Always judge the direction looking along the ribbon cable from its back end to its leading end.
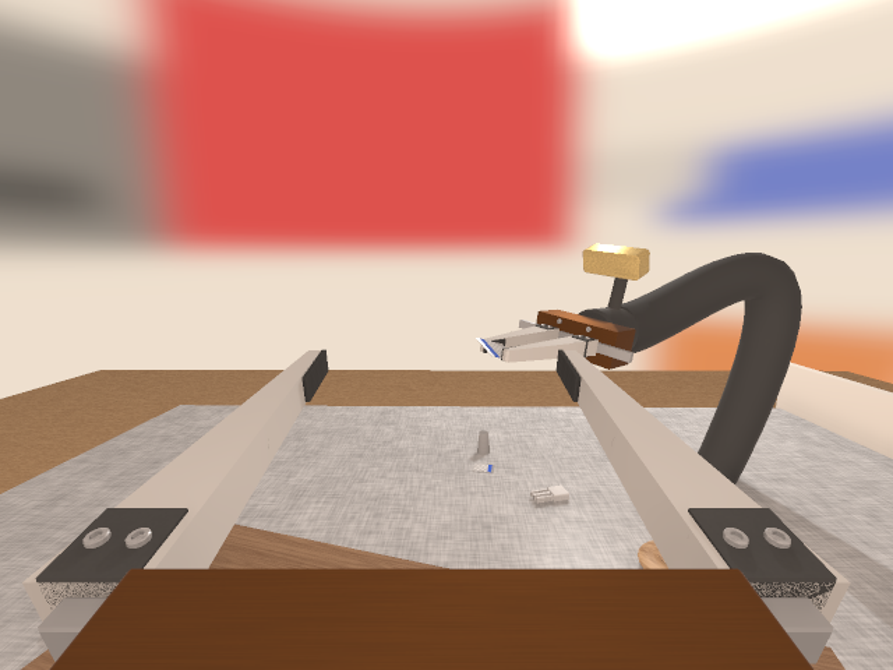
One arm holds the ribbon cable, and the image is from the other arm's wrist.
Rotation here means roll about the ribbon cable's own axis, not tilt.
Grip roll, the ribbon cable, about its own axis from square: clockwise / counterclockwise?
counterclockwise
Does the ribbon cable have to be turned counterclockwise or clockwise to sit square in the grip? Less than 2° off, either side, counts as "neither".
clockwise
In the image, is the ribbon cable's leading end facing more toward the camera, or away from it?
toward
